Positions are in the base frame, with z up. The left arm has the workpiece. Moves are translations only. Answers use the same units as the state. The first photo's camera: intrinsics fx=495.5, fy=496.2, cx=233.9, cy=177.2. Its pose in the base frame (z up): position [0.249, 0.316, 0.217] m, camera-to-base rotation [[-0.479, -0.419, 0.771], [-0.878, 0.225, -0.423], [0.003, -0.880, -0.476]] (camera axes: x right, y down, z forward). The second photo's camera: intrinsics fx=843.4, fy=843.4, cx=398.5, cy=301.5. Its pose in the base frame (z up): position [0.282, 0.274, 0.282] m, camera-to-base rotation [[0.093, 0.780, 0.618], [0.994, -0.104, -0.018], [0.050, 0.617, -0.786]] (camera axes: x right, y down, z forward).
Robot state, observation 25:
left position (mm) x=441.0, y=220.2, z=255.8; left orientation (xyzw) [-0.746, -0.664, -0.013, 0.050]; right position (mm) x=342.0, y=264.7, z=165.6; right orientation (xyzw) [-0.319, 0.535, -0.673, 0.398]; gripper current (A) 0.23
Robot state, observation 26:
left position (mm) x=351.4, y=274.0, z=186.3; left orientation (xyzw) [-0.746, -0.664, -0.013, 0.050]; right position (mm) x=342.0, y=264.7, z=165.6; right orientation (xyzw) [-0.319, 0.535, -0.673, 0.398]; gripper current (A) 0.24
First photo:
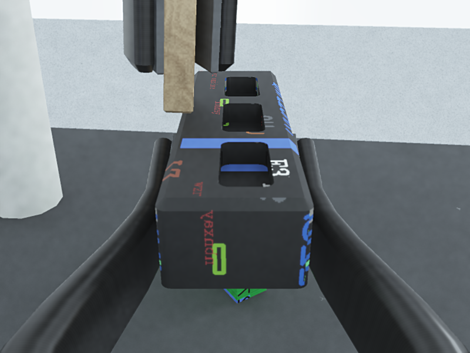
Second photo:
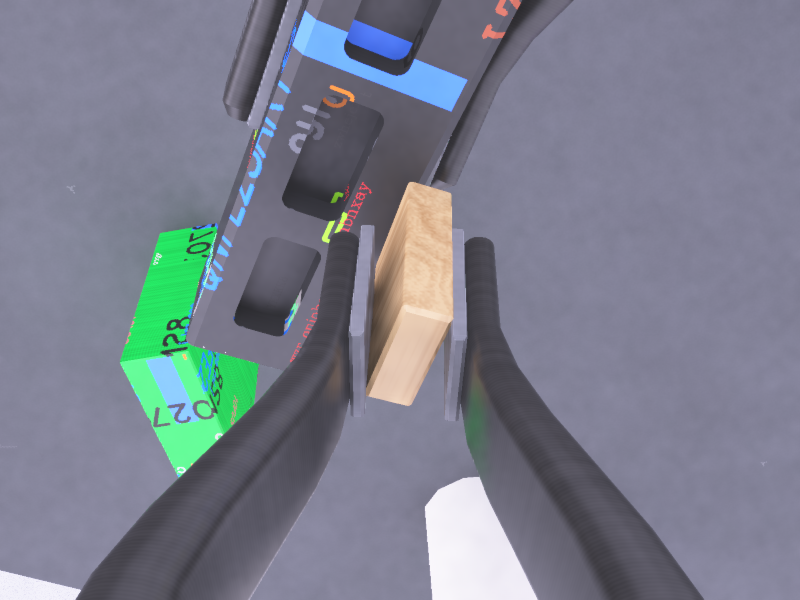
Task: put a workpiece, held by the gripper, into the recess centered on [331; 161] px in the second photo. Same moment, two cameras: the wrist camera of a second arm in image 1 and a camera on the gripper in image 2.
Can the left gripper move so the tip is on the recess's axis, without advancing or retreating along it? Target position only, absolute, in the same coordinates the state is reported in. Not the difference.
x=339.4, y=263.8, z=186.6
